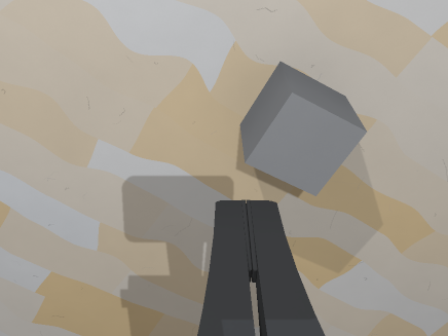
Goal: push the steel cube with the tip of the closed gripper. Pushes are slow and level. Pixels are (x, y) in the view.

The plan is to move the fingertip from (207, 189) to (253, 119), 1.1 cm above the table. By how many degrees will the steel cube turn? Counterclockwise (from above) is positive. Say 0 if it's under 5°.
-18
